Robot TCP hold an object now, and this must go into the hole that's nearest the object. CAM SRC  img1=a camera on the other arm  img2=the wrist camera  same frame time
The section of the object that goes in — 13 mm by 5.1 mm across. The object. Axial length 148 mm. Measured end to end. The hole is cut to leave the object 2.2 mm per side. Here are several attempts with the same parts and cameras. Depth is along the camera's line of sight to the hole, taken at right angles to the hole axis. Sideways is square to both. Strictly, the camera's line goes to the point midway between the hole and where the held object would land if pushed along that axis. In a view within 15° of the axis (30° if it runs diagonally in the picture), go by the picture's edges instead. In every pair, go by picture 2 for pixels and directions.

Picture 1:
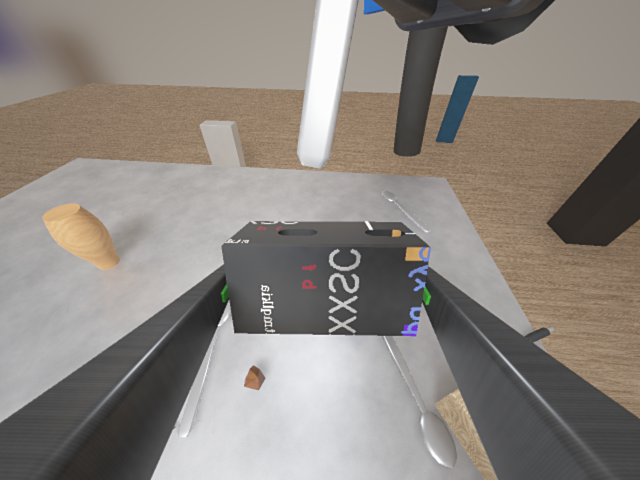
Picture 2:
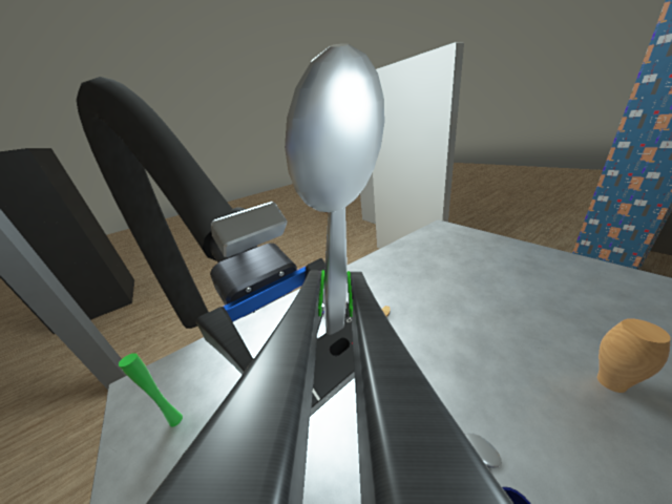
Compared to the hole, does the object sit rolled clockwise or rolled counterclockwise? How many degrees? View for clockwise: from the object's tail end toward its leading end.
Clockwise, 11 deg

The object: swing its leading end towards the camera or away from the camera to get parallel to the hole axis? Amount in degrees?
Towards, 8 deg

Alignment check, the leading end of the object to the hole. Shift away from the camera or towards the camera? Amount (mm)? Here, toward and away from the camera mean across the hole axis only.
Away, 3.5 mm

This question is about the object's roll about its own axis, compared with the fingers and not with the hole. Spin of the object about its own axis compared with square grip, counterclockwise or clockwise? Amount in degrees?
Counterclockwise, 29 deg

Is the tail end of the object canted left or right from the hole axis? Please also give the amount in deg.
Left, 6 deg
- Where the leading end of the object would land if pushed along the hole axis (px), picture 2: x=329, y=346
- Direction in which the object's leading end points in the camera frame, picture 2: [-0.01, 0.62, 0.79]

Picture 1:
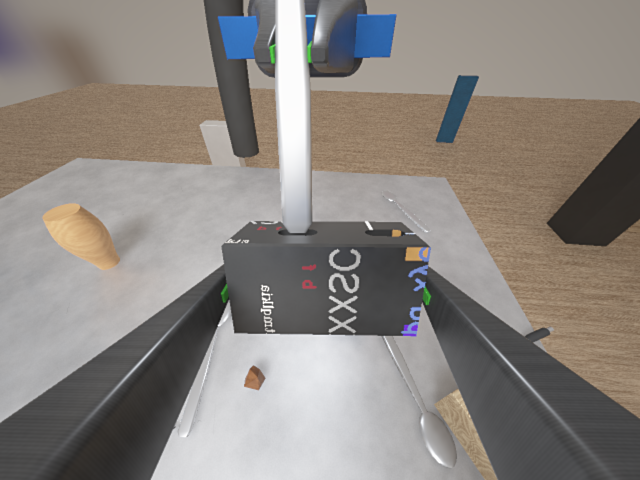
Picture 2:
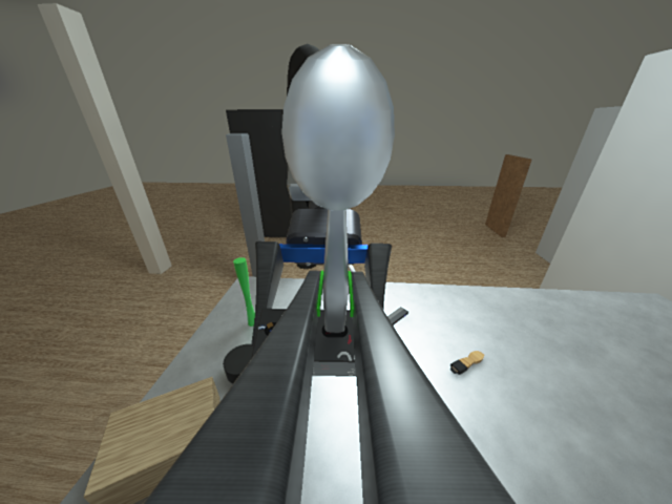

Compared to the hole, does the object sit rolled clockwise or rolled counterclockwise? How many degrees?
0 deg

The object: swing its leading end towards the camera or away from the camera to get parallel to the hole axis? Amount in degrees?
0 deg

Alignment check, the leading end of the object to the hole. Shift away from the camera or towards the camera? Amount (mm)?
0.0 mm

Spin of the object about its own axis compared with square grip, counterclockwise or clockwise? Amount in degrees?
0 deg

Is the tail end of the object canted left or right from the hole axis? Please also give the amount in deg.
0 deg
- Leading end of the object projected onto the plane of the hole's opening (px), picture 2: x=334, y=330
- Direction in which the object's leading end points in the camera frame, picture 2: [-0.01, 0.62, 0.79]

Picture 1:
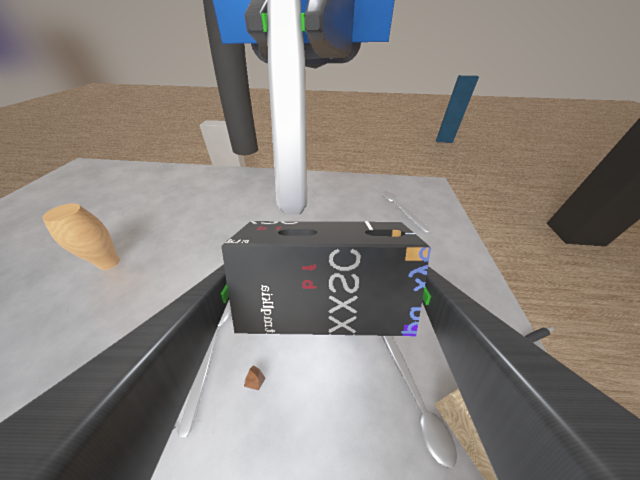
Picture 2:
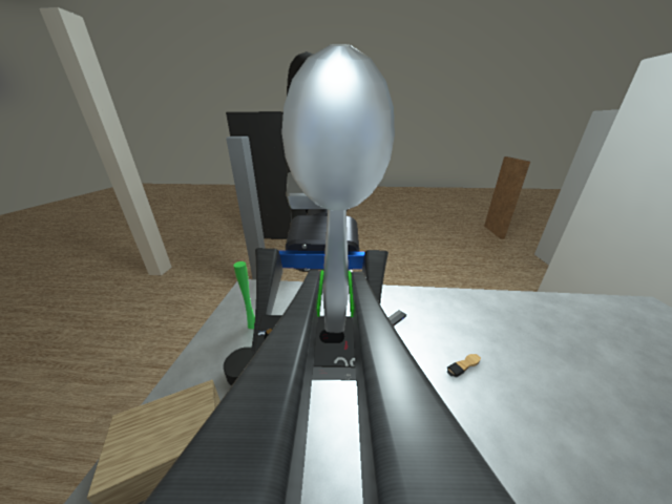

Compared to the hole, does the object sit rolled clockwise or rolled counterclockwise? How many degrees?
0 deg

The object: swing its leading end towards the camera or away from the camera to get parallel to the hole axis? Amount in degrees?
0 deg

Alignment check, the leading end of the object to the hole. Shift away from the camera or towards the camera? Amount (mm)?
Towards, 1.0 mm

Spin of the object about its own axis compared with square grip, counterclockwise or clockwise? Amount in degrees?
0 deg

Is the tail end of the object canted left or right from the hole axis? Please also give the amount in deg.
0 deg
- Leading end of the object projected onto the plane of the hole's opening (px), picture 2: x=334, y=334
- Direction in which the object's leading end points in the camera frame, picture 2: [-0.01, 0.62, 0.79]

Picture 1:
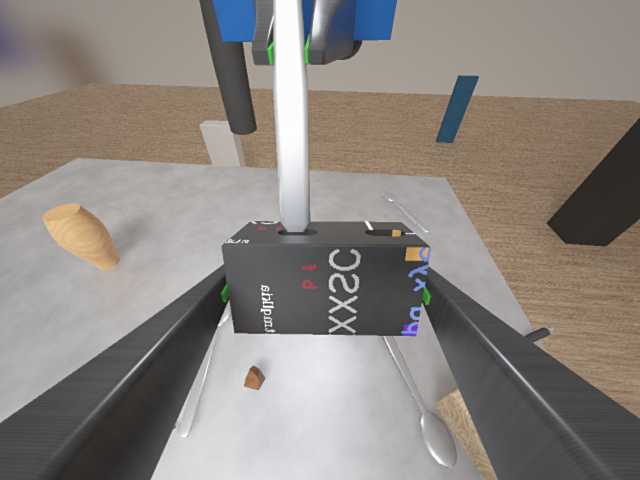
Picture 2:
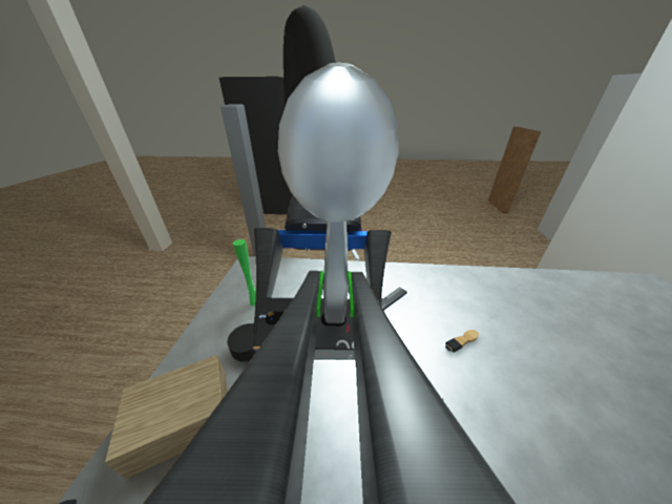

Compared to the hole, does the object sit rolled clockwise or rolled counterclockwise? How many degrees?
0 deg

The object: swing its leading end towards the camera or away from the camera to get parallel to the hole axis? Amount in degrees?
0 deg

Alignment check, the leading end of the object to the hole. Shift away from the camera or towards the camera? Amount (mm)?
Away, 1.2 mm

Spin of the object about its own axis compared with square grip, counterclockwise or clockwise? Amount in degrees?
0 deg

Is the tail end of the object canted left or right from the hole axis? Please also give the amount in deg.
0 deg
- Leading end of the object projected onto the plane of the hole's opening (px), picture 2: x=335, y=320
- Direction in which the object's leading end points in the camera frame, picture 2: [-0.01, 0.53, 0.85]
